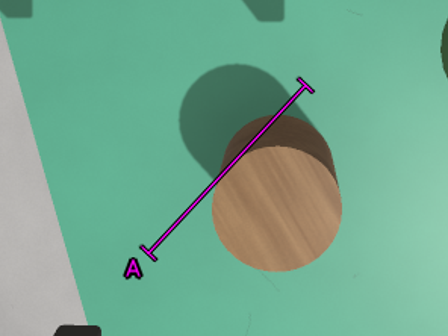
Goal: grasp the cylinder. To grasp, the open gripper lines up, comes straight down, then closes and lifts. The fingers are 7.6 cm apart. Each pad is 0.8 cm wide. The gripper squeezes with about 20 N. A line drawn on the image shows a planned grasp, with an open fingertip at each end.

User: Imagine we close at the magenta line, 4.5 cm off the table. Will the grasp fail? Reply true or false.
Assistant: true
